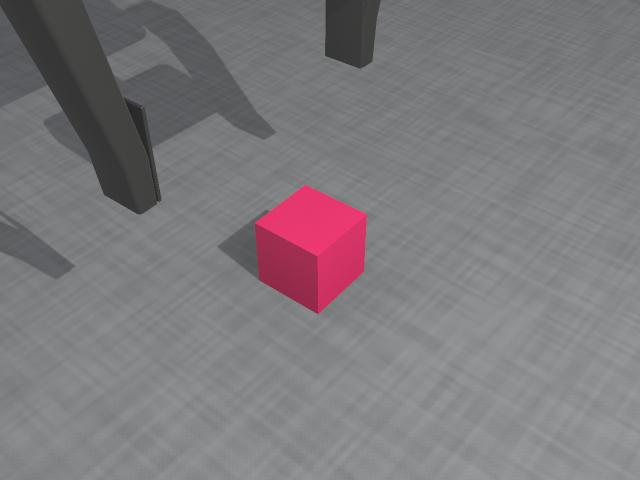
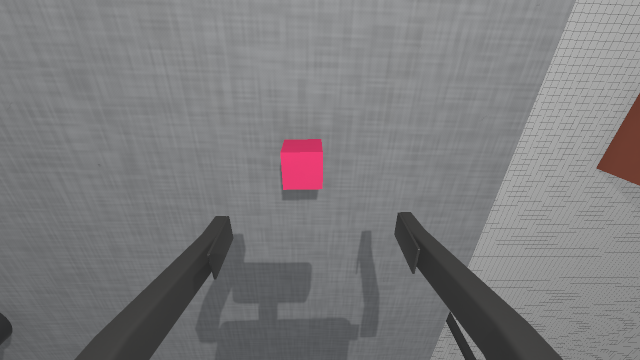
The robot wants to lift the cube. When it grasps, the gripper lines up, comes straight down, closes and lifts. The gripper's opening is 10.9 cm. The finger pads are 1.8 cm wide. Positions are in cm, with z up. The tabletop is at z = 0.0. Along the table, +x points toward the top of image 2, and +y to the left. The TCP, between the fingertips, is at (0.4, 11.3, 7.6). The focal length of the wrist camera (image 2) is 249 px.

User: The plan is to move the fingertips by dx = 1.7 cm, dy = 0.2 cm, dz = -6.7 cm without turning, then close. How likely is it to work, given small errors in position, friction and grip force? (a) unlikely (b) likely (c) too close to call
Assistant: b

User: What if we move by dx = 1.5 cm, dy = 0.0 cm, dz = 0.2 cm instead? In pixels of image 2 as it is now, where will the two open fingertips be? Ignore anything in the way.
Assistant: (226, 209) and (399, 205)

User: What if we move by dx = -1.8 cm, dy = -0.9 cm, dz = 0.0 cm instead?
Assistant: (249, 247) and (405, 243)

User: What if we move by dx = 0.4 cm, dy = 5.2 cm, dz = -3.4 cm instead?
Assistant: (175, 197) and (317, 194)

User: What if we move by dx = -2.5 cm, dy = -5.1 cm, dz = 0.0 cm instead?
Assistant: (310, 254) and (461, 250)

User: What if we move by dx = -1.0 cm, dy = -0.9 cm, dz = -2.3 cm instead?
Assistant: (253, 219) and (395, 216)

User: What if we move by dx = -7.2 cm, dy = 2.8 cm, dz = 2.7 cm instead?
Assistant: (195, 336) and (353, 330)

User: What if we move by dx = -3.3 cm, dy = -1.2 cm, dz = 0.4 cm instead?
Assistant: (254, 268) and (407, 263)
